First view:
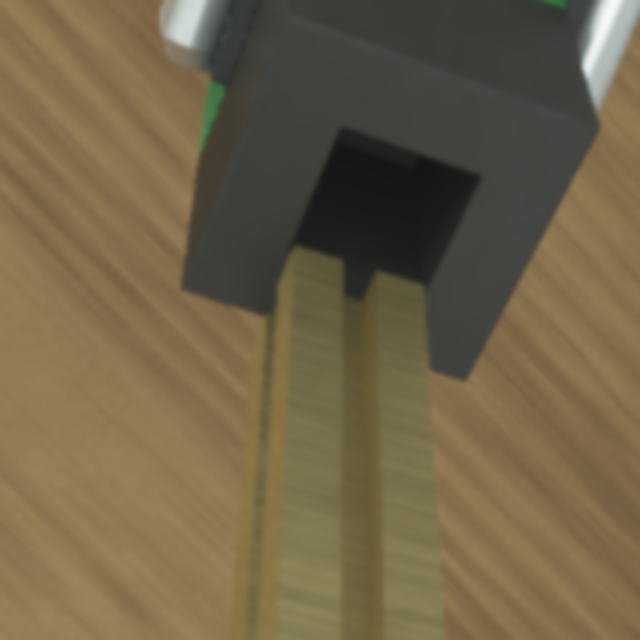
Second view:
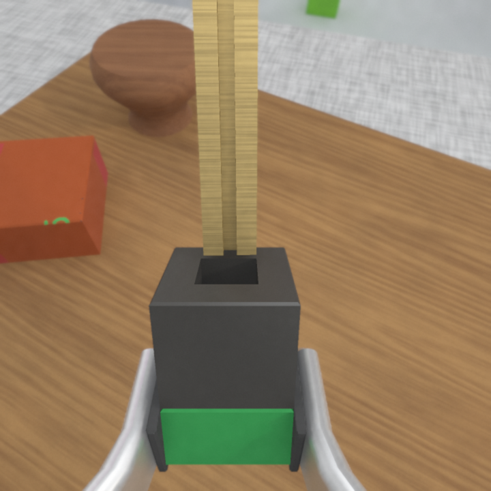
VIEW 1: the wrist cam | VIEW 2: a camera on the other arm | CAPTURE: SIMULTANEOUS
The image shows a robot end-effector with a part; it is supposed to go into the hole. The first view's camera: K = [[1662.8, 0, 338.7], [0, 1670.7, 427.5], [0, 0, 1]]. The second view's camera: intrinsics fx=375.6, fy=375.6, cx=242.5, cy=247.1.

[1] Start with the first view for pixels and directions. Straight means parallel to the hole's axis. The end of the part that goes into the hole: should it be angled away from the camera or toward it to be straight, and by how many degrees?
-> Away from the camera, 2°

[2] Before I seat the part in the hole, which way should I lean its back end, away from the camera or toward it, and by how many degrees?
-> Toward the camera, by 2 degrees.

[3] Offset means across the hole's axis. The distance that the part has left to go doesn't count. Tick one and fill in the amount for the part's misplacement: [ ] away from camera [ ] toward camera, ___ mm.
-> Away from camera, 8.1 mm

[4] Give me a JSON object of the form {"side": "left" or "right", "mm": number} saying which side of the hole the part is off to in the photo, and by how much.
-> {"side": "left", "mm": 3.7}

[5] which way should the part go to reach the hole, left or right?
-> right

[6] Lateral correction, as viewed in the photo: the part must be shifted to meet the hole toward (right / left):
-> Right
